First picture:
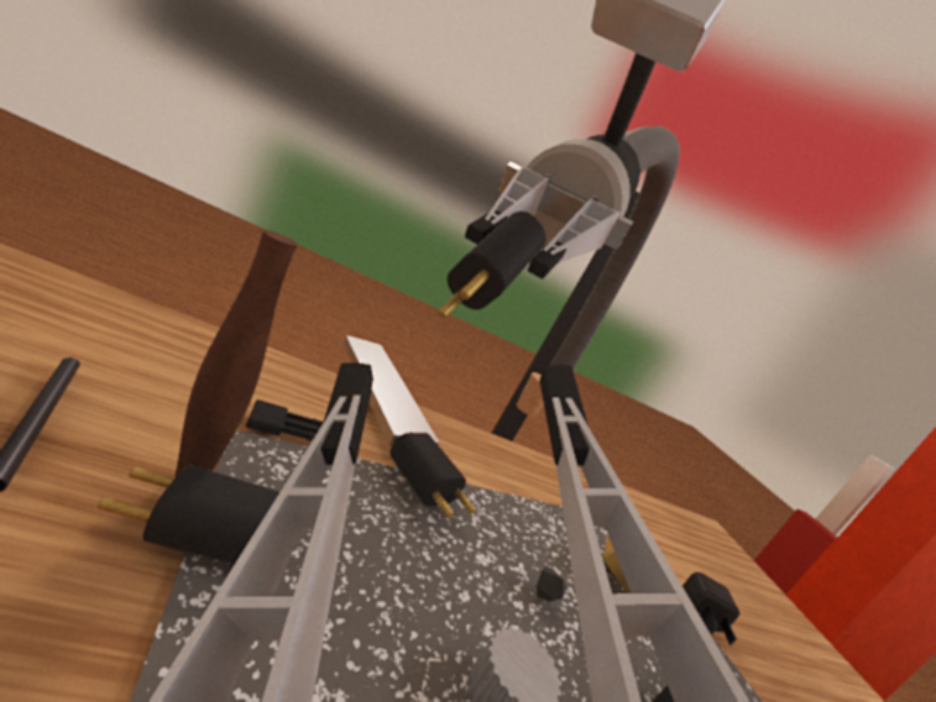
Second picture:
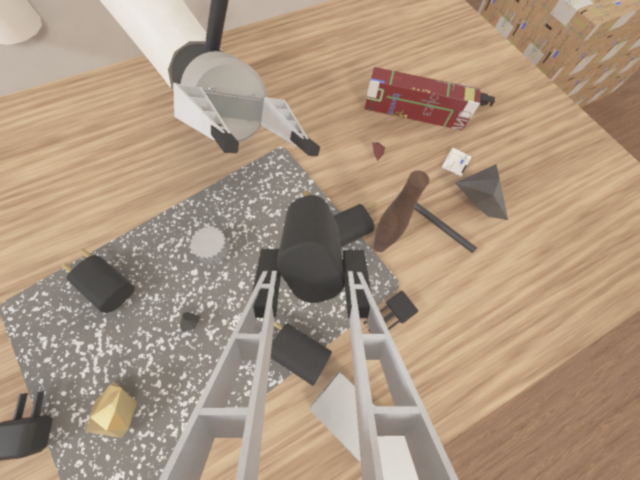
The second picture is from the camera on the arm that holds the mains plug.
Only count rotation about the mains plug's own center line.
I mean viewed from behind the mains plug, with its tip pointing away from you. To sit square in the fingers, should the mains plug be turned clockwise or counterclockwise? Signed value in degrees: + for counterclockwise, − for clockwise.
-25

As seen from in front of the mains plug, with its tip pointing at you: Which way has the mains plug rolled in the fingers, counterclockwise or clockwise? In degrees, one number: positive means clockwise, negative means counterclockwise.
25

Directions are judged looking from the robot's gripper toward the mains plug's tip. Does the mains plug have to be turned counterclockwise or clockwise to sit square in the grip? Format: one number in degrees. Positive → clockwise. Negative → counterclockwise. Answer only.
25

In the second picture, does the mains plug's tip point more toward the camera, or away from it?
away

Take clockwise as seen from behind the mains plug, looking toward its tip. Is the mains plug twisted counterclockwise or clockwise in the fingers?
counterclockwise
